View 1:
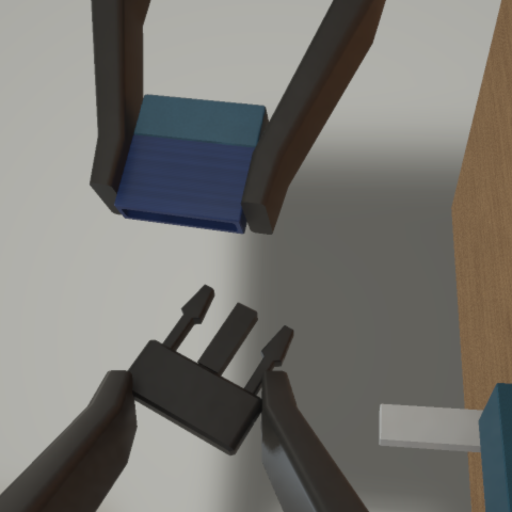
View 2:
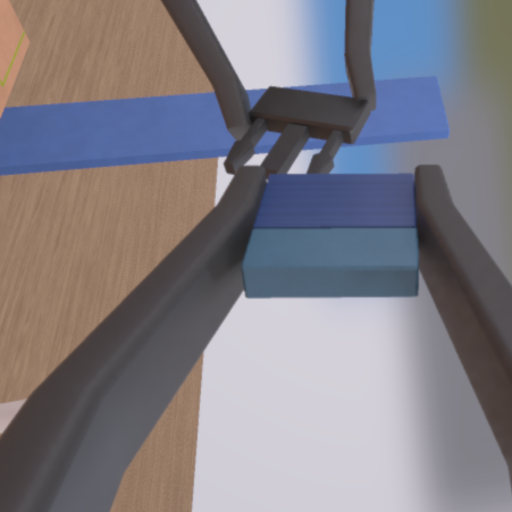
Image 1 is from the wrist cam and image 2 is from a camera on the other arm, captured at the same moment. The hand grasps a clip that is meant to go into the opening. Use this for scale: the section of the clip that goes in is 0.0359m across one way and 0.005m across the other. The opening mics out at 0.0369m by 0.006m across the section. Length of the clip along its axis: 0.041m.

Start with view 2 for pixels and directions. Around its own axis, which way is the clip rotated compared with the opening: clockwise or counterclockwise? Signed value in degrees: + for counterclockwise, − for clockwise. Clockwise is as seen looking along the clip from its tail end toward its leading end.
-2
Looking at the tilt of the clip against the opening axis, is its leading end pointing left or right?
Left
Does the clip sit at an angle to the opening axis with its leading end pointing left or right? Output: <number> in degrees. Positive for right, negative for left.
-15
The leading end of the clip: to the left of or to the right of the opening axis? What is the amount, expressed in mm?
Left, 21.9 mm
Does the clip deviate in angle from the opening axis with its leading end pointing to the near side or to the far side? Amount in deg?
Far side, 16 degrees
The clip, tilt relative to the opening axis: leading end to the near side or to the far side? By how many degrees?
Far side, 16 degrees
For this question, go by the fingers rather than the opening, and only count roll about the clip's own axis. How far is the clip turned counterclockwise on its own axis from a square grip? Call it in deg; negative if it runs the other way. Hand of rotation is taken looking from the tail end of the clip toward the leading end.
4
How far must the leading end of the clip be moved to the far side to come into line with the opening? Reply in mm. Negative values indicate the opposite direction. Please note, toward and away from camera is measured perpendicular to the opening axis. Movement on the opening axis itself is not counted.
-16.1
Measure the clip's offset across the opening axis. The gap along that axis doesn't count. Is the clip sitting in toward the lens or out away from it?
out
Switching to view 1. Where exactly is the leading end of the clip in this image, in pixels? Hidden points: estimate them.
[248, 310]
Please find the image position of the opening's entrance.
[179, 220]
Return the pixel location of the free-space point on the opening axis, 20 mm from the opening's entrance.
[164, 280]
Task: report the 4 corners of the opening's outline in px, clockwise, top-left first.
[120, 208], [235, 223], [238, 231], [127, 217]
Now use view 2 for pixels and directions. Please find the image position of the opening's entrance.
[342, 187]
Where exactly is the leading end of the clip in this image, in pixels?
[269, 176]
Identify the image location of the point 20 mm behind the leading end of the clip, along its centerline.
[295, 136]
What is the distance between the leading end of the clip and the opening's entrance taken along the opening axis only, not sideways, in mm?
22.2 mm
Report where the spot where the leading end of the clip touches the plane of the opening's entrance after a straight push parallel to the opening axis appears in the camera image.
[256, 217]
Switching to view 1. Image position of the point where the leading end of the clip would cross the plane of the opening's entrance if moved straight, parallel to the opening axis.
[262, 244]
